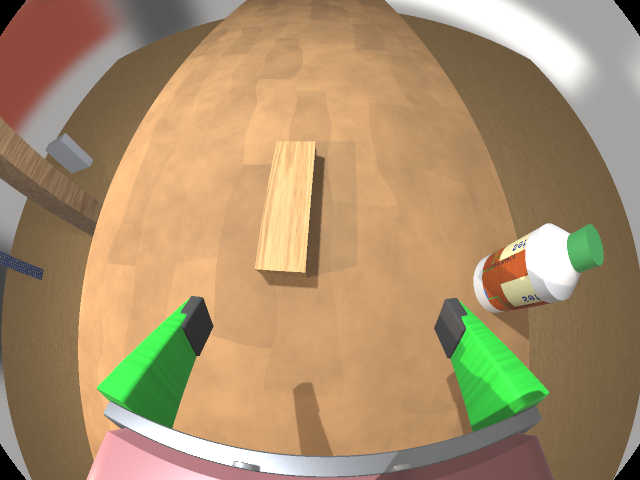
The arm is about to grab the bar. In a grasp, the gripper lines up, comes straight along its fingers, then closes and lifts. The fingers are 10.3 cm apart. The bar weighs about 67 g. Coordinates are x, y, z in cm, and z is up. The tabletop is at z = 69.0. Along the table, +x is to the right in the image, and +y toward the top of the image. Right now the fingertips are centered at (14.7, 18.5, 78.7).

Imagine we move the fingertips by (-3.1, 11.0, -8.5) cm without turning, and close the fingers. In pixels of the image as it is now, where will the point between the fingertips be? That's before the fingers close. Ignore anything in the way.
(289, 194)

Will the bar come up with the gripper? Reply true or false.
true

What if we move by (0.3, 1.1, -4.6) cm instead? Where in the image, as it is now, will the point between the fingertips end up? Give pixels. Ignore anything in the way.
(328, 303)

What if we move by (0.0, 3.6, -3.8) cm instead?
(323, 260)

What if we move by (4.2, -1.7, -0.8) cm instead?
(413, 350)

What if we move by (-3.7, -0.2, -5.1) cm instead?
(265, 321)
